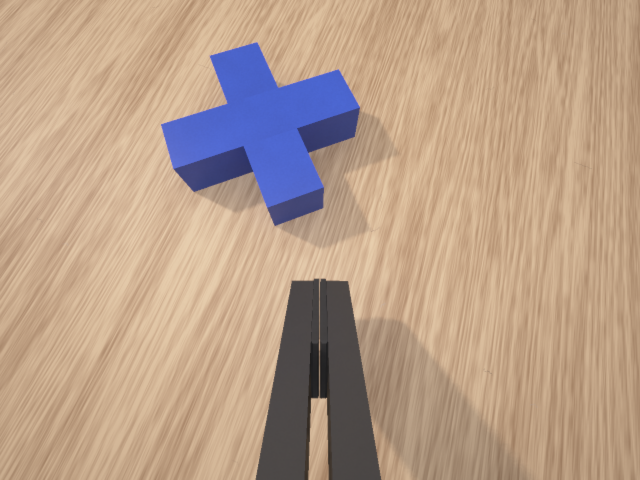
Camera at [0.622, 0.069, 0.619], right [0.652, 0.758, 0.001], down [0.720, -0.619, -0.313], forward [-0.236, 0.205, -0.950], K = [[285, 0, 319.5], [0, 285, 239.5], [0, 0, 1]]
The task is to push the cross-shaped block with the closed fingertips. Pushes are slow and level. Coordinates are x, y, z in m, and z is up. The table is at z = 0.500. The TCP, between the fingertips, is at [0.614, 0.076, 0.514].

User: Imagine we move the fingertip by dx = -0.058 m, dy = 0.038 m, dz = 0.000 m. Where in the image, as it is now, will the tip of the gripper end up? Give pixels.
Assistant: [300, 142]

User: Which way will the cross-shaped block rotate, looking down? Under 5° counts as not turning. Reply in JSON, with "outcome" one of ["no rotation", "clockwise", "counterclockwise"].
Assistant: {"outcome": "counterclockwise"}

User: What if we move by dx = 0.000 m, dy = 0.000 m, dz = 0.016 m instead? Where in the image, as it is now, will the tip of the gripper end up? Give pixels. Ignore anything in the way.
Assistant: [319, 297]

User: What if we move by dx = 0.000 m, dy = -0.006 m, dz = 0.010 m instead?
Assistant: [305, 311]
